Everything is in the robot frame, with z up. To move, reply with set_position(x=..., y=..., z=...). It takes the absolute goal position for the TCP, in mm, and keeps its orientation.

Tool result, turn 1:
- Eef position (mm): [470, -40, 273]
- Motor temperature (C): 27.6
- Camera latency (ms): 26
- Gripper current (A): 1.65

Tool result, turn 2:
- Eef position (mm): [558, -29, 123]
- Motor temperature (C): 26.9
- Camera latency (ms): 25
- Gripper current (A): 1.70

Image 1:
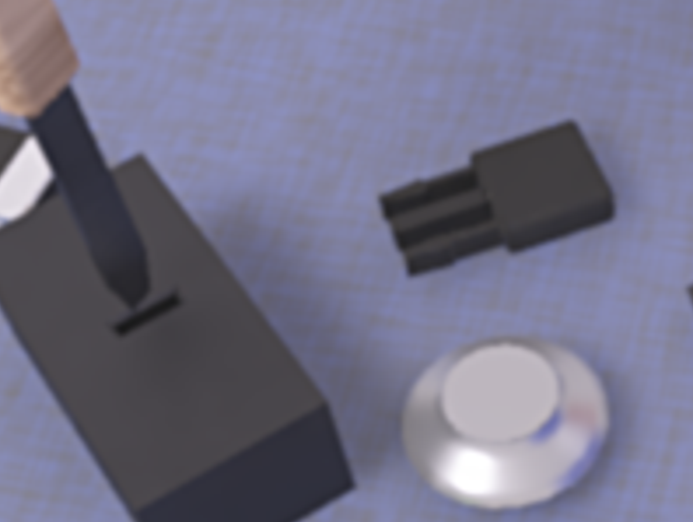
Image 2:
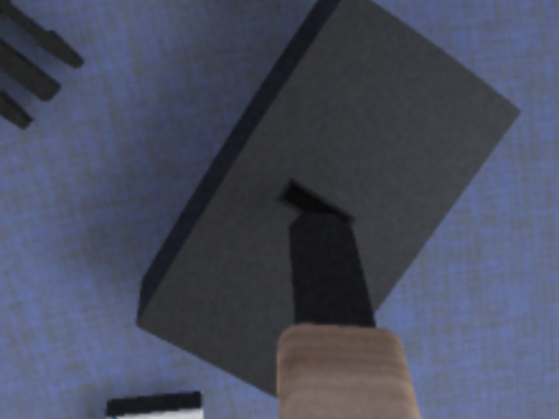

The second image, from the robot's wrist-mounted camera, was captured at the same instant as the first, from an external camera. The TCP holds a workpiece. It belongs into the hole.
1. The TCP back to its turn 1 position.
set_position(x=470, y=-40, z=273)
